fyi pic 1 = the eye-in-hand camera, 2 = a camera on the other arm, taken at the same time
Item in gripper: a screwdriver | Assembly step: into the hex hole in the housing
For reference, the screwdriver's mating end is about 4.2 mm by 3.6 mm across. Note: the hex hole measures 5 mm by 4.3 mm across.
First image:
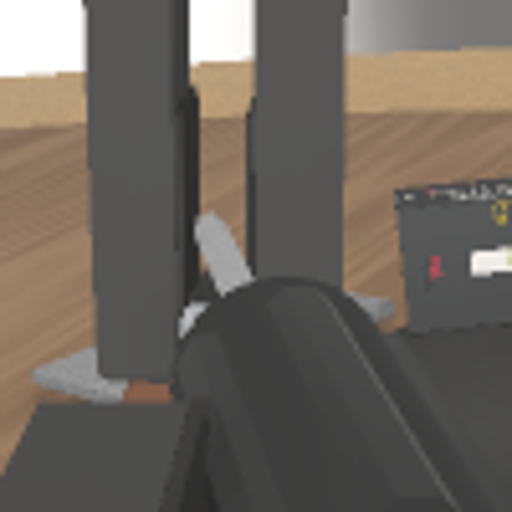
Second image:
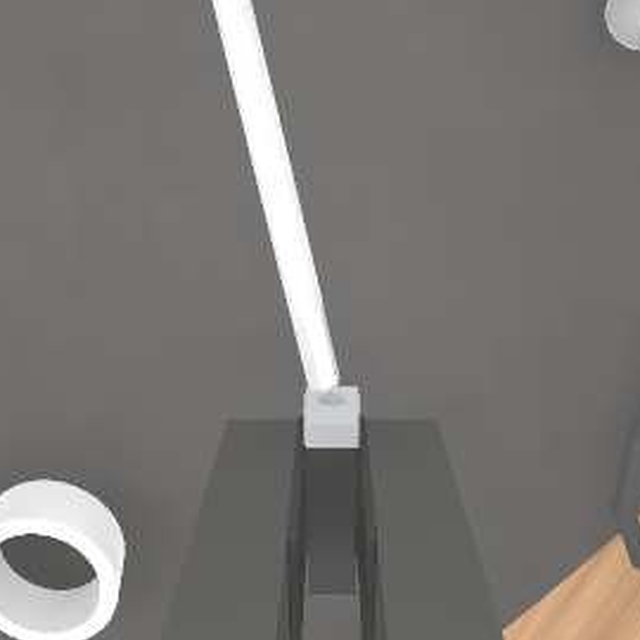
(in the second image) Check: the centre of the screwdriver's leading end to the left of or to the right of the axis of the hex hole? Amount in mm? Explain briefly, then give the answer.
Leading end at (325, 385), hex hole at (331, 399)
Gap along the axis ≈ 11.7 mm
Pushed straight in, it lands at (325, 464)
Its miss has a component of 6.5 px left
Scale that way ≈ 6.96 px/mm
Offset = 6.5 / 6.96 = 0.9 mm
Answer: 0.9 mm left
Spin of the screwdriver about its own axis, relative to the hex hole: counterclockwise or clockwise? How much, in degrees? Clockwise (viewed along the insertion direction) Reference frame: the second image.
Can't tell exactly from this view: somewhere between 25° clockwise and 9° counterclockwise. A closer look or another angle would help.
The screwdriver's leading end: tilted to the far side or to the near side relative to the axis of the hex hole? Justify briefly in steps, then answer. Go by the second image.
If it were straight, the screwdriver would be seen about 64° from end-on
It's seen about 69° from end-on
Its tail end leans 69 - 64 = 5° to the far side, so its leading end points to the near side
Answer: near side
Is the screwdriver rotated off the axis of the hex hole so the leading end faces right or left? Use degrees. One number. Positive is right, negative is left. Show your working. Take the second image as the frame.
Leading end at (325, 385)
30 mm back along its center line: (268, 150)
If it were straight, that would be at (324, 145)
The difference has a component of 57.1 px left
At about 8.86 px/mm, that's 57.1 / 8.86 = 6.4 mm
Its tail end leans asin(6.4 / 30) = 12° that way, so its leading end points right
Answer: 12
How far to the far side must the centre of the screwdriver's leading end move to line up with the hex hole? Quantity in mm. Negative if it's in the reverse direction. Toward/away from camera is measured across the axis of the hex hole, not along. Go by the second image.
19.0
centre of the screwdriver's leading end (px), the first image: (209, 227)
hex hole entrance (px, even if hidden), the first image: (212, 347)
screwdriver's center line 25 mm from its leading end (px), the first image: (235, 283)
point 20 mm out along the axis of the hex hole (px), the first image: (196, 387)
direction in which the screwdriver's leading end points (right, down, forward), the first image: [-0.20, -0.41, 0.89]
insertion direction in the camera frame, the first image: [0.01, -0.34, 0.94]
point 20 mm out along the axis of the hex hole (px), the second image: (331, 276)
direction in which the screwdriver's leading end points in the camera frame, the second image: [0.22, 0.88, 0.43]
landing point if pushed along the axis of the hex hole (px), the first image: (218, 211)
